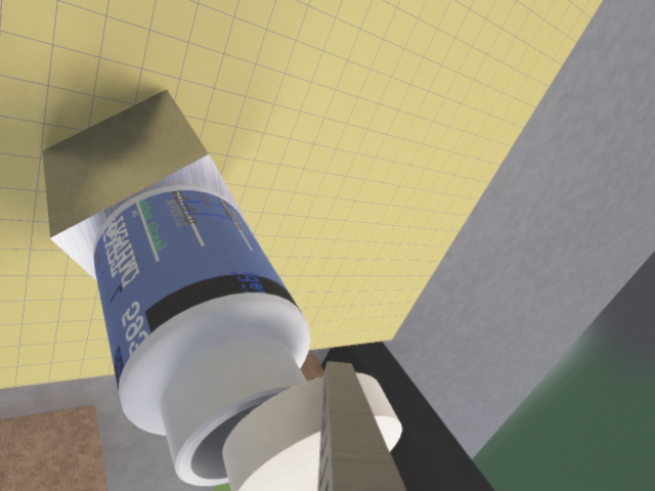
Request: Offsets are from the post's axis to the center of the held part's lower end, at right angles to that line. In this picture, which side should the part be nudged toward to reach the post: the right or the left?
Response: It should be nudged toward the left.

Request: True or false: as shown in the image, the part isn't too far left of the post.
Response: True

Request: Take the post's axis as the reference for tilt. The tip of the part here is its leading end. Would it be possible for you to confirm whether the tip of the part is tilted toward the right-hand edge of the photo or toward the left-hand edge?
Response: It is tilted toward the right-hand edge.

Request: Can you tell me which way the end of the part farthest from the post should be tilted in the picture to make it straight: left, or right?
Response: Right

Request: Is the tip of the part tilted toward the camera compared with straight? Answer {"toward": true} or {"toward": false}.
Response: {"toward": true}

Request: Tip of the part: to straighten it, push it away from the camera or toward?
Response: Away

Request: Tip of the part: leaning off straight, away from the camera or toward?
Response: Toward
